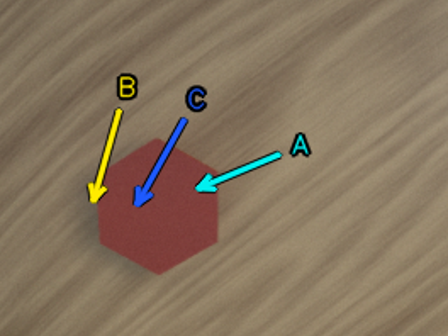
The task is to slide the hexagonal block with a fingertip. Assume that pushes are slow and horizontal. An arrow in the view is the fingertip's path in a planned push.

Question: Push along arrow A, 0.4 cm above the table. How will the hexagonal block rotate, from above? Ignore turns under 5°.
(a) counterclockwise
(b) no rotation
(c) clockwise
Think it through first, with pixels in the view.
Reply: The push goes from (278, 154) to (199, 187).
In the view, it goes mostly left.
The center of mass is at (158, 206).
The push's line passes through the center of mass.
Pushing left, through the center of mass, slides it with almost no turn.
Answer: b
